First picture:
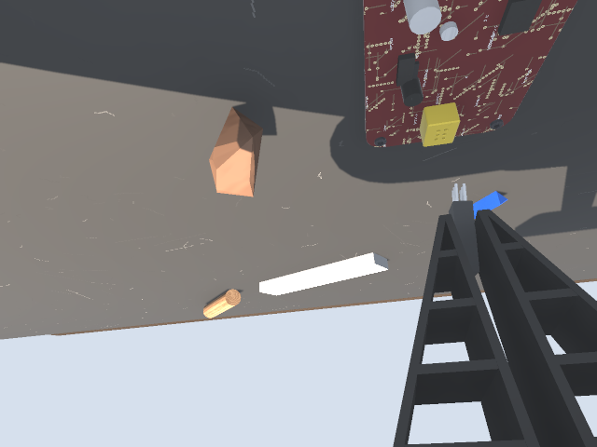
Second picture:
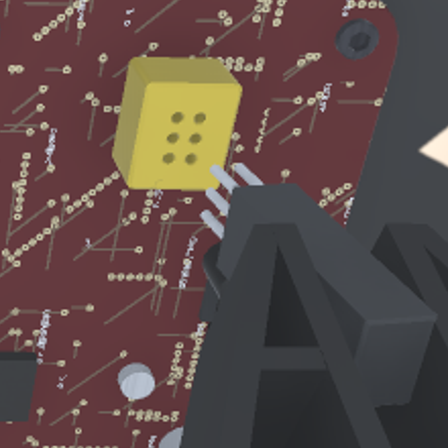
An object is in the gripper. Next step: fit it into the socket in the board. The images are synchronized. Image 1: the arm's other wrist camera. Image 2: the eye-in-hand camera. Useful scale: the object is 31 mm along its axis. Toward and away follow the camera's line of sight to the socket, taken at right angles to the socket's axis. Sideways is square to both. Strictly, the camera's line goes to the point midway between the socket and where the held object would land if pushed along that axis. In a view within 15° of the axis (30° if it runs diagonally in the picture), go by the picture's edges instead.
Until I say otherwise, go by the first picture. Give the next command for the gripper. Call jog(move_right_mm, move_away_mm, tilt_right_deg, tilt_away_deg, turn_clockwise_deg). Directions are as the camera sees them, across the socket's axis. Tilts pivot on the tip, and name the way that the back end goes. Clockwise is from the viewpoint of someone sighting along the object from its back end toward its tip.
jog(-1.4, -4.1, 7, 2, 1)
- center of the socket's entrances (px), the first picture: (441, 134)
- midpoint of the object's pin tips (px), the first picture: (458, 187)
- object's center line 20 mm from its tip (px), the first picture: (463, 242)
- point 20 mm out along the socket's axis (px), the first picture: (453, 184)
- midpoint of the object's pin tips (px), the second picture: (222, 191)
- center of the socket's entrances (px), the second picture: (184, 139)
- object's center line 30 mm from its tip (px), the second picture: (384, 358)
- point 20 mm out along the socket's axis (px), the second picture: (240, 224)
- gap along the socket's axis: 19.7 mm
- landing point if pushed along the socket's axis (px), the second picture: (168, 109)
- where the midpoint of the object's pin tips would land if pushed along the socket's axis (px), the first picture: (446, 139)
